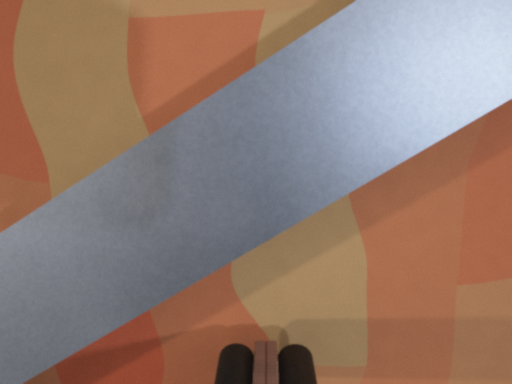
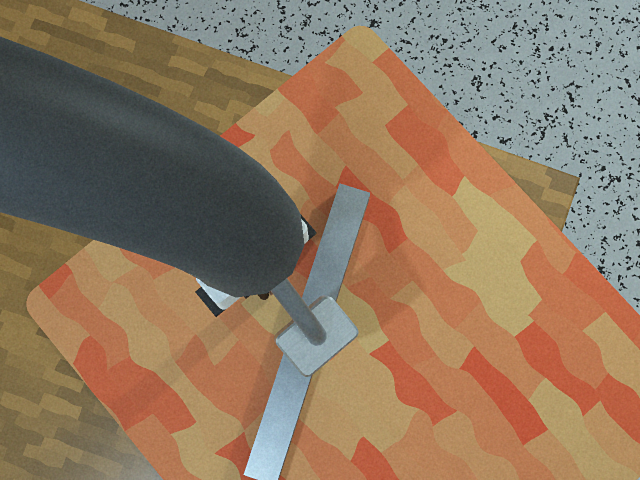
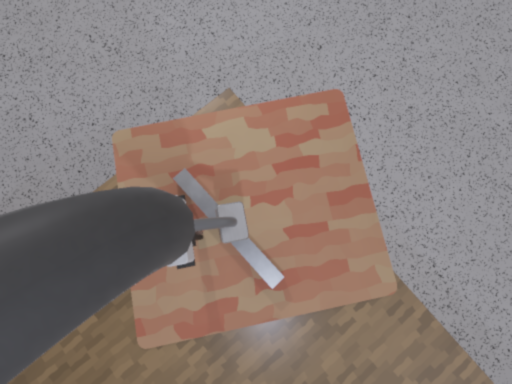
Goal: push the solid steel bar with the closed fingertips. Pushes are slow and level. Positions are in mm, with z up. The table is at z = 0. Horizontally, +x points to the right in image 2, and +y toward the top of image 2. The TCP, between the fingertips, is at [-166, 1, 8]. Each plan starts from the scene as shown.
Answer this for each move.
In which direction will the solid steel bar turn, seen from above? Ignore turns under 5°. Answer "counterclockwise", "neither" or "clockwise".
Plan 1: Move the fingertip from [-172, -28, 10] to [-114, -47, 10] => counterclockwise
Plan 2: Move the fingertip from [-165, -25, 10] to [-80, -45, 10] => clockwise
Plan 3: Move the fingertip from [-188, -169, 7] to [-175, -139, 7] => neither
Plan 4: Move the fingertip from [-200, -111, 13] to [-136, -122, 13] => counterclockwise
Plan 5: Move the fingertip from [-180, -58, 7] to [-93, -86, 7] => counterclockwise
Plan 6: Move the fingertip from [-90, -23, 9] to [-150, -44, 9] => neither
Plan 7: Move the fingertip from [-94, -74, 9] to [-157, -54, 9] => clockwise
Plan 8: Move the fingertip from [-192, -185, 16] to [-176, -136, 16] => neither
